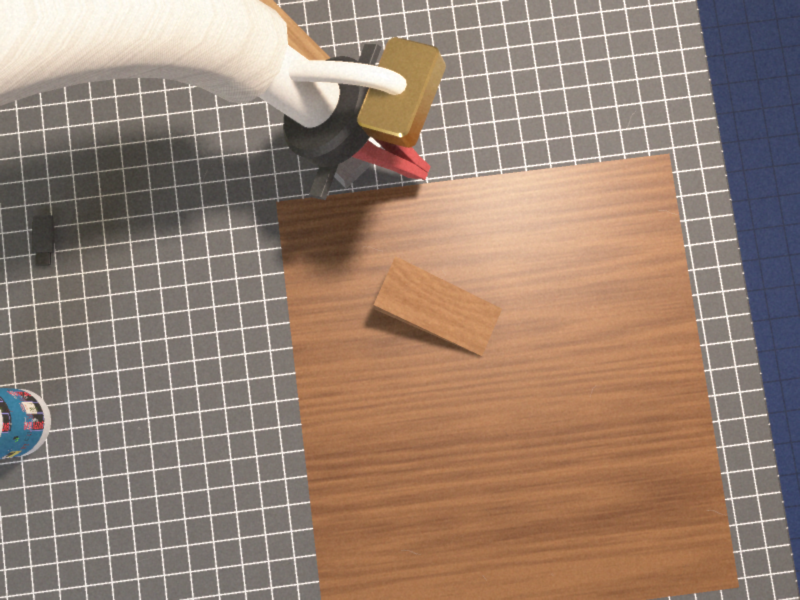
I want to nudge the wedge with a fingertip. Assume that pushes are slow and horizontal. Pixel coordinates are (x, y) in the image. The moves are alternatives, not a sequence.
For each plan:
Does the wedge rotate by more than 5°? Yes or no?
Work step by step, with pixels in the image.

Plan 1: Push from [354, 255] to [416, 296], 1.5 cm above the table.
Center of mass: [423, 301]
The line of the push goes through the center of mass.
That leaves almost no lever to turn it.
Answer: No

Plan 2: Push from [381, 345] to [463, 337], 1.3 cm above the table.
Center of mass: [423, 301]
Looking along the push, its line passes 3.3 cm right of the center of mass.
Pushing on the right turns it counterclockwise.
Answer: Yes

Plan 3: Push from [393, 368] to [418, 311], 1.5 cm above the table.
Center of mass: [423, 301]
Looking along the push, its line passes 0.1 cm left of the center of mass.
That leaves almost no lever to turn it.
Answer: No

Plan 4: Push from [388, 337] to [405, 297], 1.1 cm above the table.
Center of mass: [423, 301]
Looking along the push, its line passes 1.5 cm left of the center of mass.
Pushing on the left turns it clockwise.
Answer: Yes

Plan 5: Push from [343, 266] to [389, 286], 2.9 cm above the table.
Center of mass: [423, 301]
Looking along the push, its line passes 0.2 cm right of the center of mass.
That leaves almost no lever to turn it.
Answer: No

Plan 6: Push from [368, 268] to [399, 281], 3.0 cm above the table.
Center of mass: [423, 301]
Looking along the push, its line passes 0.4 cm left of the center of mass.
That leaves almost no lever to turn it.
Answer: No
